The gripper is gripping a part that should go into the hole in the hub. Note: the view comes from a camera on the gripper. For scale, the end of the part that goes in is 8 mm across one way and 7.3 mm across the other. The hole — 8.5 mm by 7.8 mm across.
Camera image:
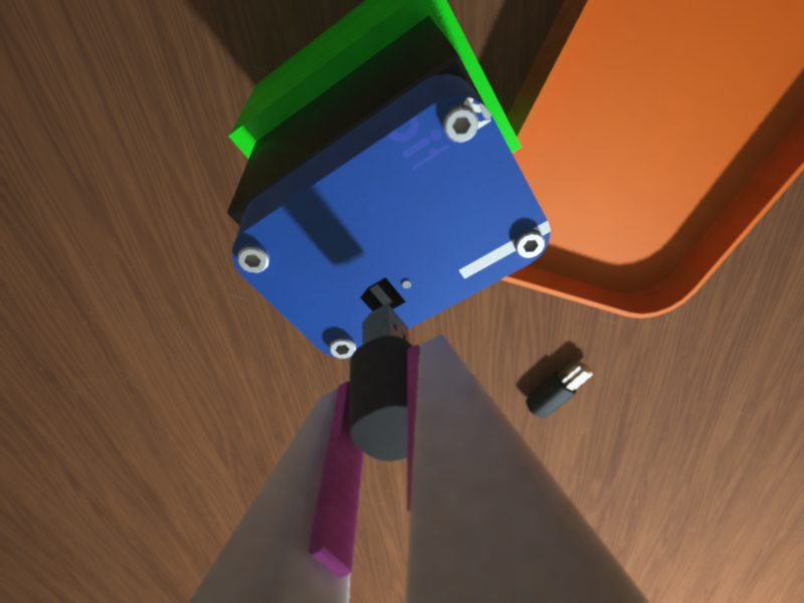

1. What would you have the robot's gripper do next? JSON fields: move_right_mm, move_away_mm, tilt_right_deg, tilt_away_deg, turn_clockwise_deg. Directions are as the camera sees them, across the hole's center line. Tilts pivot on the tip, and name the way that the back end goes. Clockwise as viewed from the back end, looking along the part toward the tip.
{"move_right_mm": 0.0, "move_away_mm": -0.2, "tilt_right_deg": 0, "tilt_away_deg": 0, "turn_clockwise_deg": 0}
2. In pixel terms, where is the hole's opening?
(381, 298)
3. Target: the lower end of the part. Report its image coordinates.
(383, 322)
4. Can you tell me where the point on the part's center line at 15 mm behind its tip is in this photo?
(387, 372)
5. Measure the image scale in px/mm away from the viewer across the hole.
3.5
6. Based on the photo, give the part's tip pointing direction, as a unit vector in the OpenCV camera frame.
[-0.08, -0.60, 0.80]
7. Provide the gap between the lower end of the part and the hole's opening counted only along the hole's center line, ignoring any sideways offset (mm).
8
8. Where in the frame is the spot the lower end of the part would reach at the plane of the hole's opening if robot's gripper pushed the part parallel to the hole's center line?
(381, 298)
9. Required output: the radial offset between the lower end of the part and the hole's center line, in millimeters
0
